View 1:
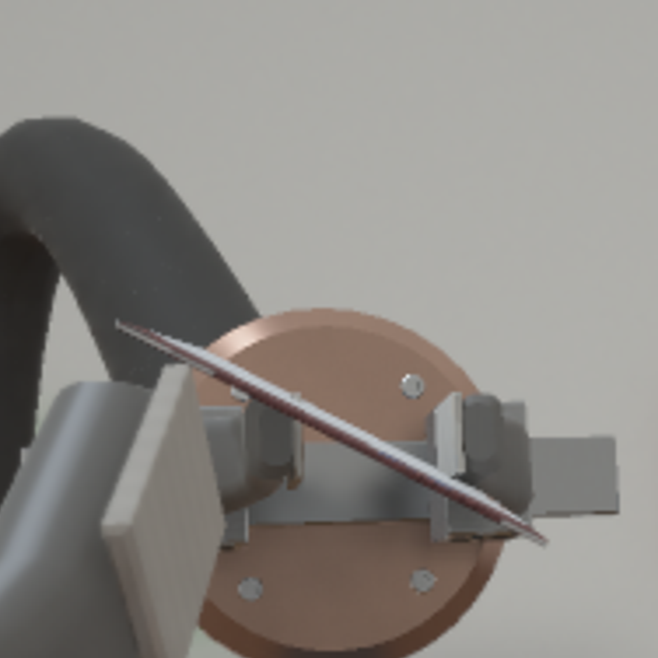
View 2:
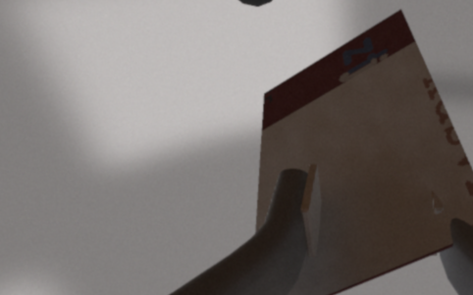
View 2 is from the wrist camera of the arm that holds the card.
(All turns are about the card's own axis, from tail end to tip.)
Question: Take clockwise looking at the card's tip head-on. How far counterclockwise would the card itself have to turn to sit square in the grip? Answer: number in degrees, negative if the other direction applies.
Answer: 28
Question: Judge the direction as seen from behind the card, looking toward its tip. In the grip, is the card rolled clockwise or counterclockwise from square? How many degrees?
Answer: 28° counterclockwise
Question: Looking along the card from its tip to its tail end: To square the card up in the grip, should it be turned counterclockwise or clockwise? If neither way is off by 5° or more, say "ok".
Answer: counterclockwise
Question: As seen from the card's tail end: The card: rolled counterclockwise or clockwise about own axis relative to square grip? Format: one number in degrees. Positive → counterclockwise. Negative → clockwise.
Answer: 28
